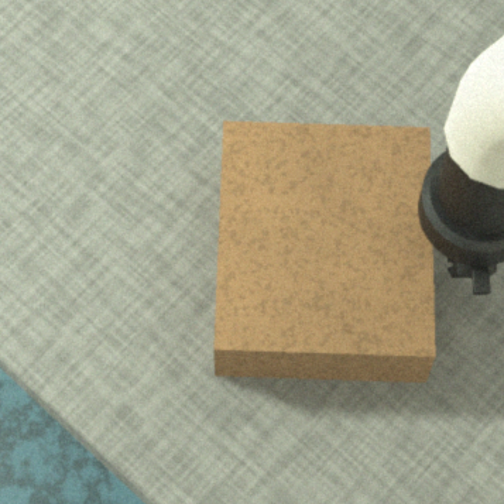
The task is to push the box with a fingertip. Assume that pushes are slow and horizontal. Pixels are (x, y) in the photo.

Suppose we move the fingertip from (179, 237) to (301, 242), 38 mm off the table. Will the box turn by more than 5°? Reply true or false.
false
